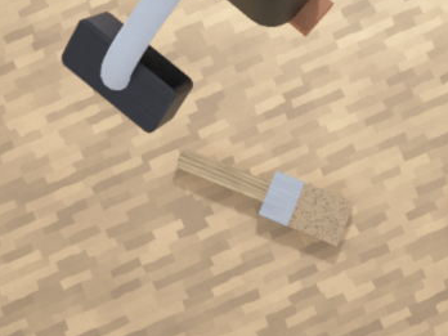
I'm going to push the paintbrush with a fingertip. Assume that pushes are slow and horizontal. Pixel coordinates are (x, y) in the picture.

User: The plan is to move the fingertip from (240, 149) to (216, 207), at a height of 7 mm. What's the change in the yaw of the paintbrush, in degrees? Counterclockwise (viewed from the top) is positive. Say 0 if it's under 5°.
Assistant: 35
